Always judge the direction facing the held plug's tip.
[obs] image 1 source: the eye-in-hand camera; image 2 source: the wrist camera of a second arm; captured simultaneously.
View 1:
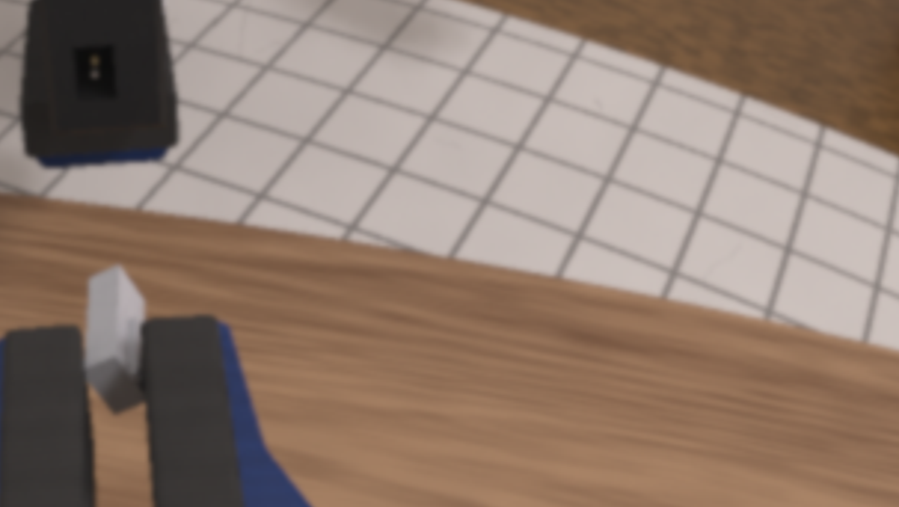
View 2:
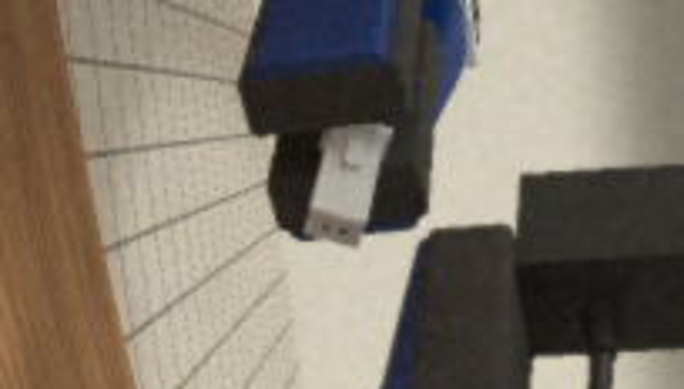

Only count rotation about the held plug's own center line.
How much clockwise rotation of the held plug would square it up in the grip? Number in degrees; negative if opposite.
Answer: -26
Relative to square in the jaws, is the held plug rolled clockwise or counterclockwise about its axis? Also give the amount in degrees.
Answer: 26° clockwise
